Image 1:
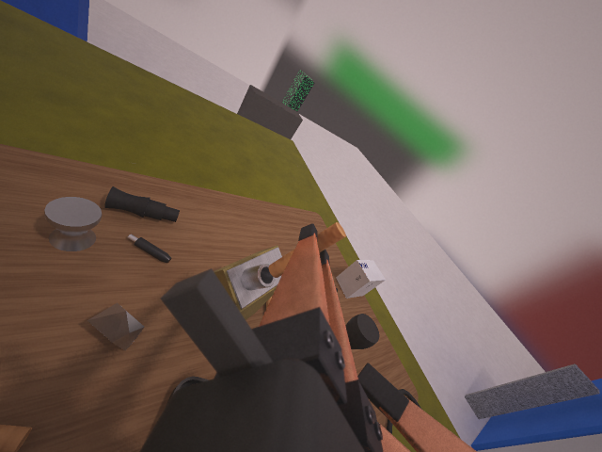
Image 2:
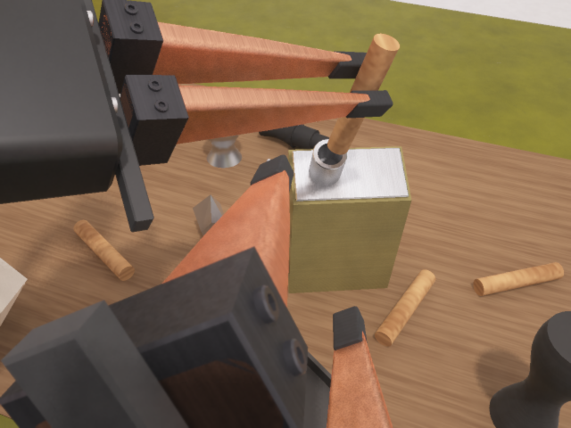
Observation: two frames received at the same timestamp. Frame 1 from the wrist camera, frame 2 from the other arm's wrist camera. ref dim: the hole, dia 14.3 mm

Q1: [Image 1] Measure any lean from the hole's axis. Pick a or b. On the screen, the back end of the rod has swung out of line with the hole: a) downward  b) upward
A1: b

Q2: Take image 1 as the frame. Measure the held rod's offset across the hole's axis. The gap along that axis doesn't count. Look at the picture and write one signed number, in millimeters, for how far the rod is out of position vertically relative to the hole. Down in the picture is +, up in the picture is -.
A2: -2.1 mm

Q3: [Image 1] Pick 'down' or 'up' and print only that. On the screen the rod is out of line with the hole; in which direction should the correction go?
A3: down

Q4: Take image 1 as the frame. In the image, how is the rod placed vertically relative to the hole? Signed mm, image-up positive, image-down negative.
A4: +2.1 mm

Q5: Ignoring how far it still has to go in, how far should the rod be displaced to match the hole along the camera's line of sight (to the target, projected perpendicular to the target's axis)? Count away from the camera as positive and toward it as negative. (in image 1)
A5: -3.2 mm

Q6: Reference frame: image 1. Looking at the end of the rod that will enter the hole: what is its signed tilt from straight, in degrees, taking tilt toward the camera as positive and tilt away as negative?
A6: 8°
